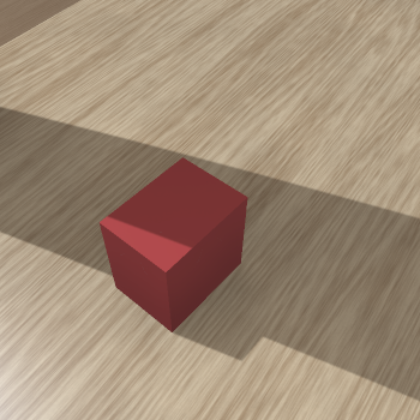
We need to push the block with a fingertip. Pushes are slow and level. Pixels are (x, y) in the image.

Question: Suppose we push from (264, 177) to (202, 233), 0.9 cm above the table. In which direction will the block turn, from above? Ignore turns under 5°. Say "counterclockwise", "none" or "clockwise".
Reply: none
